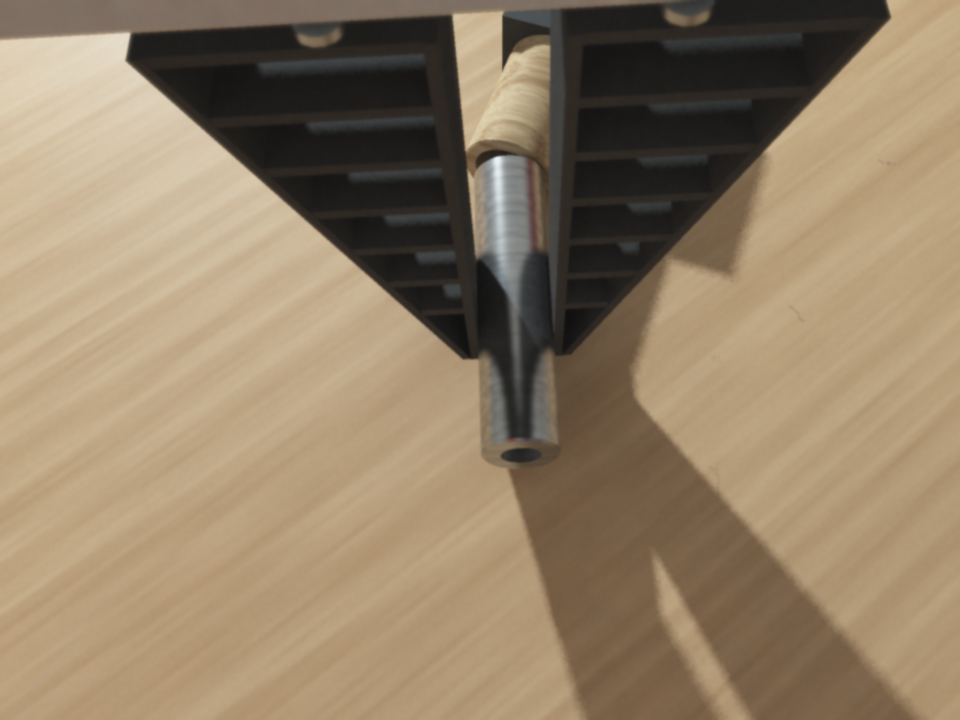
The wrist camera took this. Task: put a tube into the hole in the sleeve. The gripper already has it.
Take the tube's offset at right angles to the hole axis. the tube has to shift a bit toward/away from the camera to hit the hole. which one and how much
away, 2 mm
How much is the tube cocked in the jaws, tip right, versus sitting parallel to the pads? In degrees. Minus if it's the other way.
0
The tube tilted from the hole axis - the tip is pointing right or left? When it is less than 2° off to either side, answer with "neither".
Left
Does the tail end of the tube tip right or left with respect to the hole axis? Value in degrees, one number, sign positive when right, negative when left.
20
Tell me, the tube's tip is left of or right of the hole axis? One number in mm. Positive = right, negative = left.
0
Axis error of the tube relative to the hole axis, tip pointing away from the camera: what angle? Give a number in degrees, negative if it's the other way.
6
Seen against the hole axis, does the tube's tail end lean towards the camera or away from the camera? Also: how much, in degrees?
6° towards
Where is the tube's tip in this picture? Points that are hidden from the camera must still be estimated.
(508, 177)
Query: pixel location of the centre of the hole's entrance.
(507, 173)
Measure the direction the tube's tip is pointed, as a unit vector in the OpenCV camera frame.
[-0.02, -0.89, 0.45]
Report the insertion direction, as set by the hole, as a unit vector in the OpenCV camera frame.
[0.34, -0.85, 0.41]
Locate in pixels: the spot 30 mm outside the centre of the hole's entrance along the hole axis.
(451, 304)
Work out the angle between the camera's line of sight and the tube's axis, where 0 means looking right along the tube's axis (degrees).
53
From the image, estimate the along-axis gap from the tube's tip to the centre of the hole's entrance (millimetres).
2
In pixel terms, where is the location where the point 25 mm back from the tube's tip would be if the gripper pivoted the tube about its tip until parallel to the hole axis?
(461, 288)
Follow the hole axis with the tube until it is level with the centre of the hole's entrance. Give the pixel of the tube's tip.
(513, 167)
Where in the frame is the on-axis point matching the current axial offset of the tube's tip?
(503, 183)
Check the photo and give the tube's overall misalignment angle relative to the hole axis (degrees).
21
